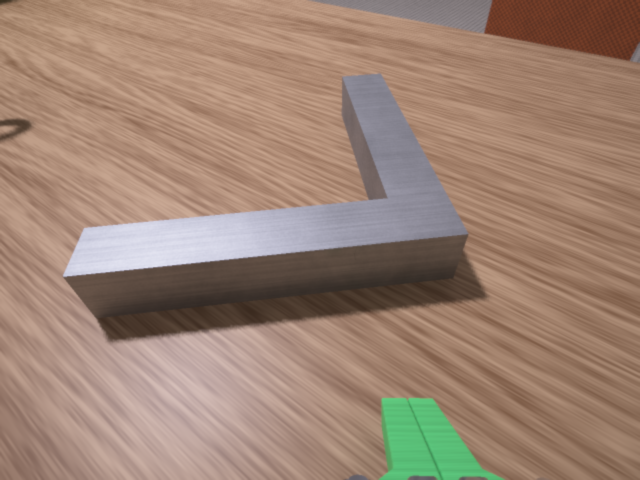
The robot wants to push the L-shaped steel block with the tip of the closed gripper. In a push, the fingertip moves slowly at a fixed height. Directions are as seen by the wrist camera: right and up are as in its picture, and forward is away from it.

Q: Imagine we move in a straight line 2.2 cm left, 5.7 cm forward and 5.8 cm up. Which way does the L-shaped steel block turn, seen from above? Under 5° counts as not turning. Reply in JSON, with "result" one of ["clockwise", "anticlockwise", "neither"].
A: {"result": "neither"}

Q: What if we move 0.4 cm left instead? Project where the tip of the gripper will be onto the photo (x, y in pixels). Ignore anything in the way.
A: [396, 412]

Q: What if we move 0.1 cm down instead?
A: [407, 415]

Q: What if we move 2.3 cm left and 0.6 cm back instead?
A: [342, 421]
